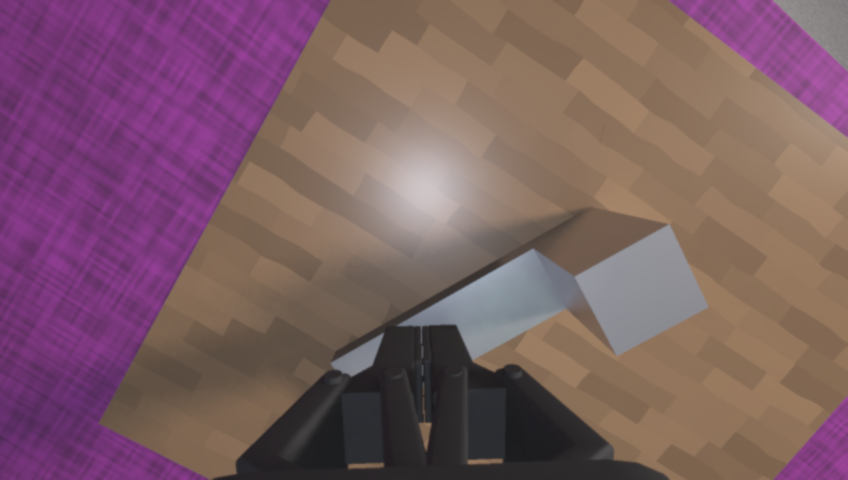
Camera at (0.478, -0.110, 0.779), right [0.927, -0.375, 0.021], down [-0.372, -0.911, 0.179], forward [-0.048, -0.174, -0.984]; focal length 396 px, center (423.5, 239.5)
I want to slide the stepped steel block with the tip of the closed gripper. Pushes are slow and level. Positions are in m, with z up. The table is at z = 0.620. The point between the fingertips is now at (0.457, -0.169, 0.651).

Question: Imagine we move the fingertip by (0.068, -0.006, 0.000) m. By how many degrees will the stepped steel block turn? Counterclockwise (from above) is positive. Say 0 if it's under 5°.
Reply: 0

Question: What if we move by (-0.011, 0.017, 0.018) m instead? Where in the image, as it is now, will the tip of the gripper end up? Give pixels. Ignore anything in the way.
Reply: (368, 341)

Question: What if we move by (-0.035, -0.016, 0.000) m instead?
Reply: (347, 426)

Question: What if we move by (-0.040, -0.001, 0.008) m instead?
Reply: (313, 408)
